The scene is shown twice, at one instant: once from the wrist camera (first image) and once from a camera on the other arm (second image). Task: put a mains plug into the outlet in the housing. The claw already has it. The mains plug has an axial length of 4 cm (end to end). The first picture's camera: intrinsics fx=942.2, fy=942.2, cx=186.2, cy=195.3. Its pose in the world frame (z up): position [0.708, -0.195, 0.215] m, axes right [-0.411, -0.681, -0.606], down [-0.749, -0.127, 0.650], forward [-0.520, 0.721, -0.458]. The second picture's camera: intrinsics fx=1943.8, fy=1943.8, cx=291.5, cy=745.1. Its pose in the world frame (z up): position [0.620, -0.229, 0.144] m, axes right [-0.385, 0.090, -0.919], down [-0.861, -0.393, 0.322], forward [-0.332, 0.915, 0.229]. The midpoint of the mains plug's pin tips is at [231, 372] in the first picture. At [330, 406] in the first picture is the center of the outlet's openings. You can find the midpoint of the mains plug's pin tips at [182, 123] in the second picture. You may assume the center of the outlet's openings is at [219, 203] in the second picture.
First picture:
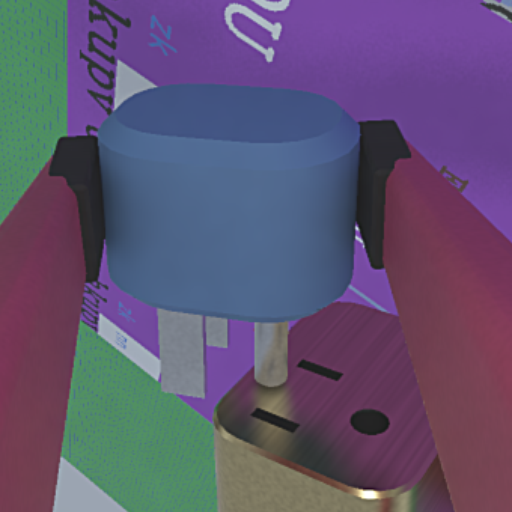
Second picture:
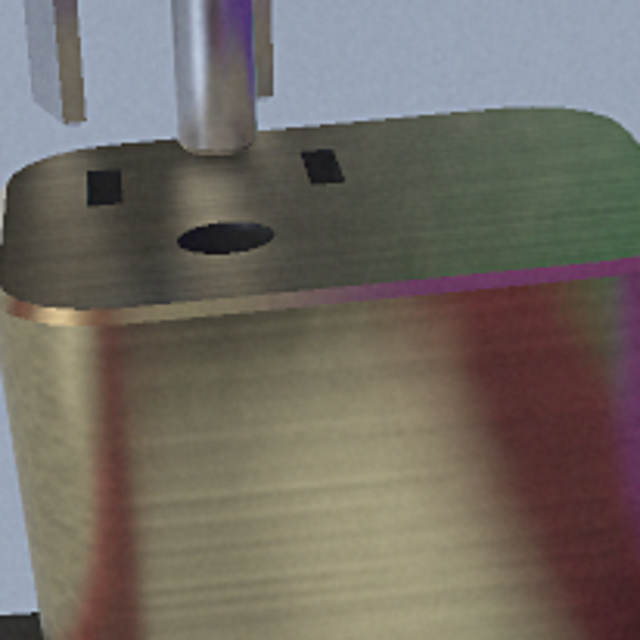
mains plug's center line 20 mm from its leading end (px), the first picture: [229, 251]
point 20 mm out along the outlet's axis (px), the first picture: [332, 284]
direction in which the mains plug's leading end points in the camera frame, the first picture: [0.03, 0.91, 0.42]
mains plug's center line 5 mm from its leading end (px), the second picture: [178, 40]
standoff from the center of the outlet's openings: 0.4 mm
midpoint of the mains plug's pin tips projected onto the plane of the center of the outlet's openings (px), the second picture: [183, 129]
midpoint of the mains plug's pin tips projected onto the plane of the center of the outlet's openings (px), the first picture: [231, 375]
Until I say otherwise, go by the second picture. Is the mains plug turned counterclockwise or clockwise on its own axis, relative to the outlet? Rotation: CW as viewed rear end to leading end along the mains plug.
counterclockwise
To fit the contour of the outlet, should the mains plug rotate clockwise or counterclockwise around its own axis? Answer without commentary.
clockwise
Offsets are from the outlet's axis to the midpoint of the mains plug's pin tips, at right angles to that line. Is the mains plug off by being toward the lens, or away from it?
Away from the lens, 15.5 mm.
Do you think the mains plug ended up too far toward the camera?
No
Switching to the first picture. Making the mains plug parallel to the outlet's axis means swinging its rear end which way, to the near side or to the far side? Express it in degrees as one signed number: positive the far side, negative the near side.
-2
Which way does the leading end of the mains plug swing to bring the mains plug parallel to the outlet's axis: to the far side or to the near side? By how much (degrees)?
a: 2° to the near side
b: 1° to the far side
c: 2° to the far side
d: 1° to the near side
c
